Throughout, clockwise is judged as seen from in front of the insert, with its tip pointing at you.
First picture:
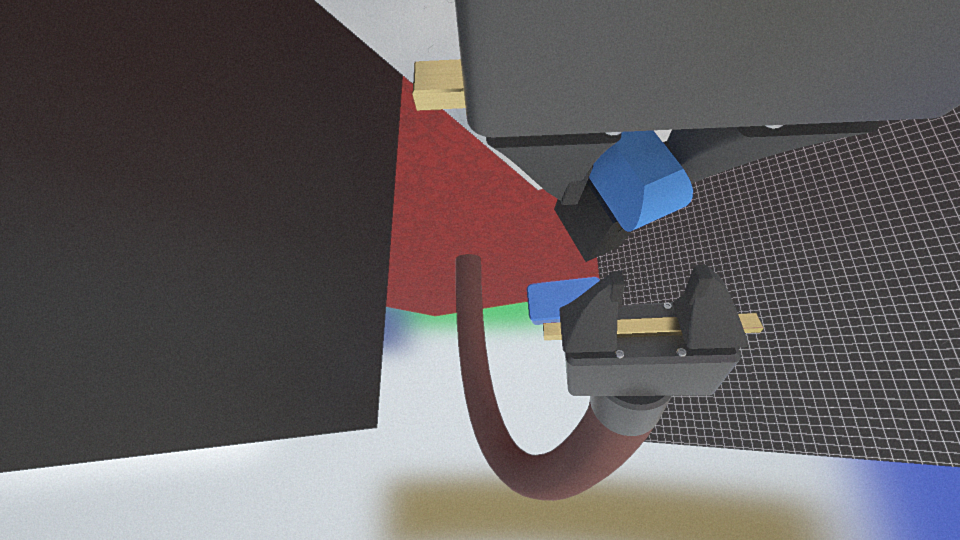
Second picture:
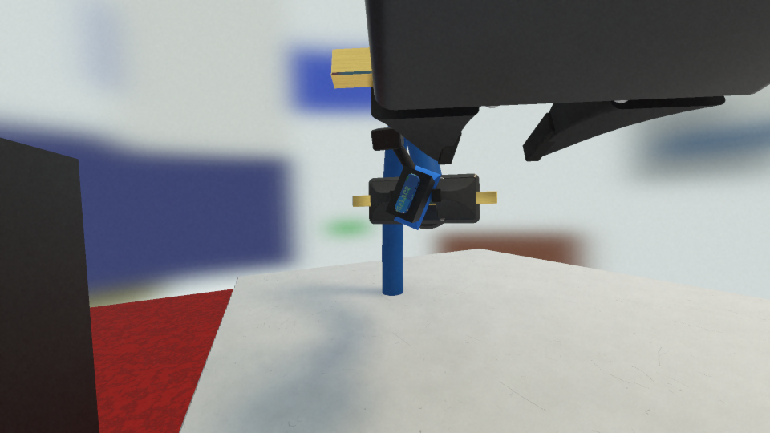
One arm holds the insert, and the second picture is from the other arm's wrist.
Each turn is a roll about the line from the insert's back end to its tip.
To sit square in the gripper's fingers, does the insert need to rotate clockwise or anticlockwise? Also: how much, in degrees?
24 degrees anticlockwise

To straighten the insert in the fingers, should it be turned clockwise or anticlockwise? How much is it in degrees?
24 degrees anticlockwise
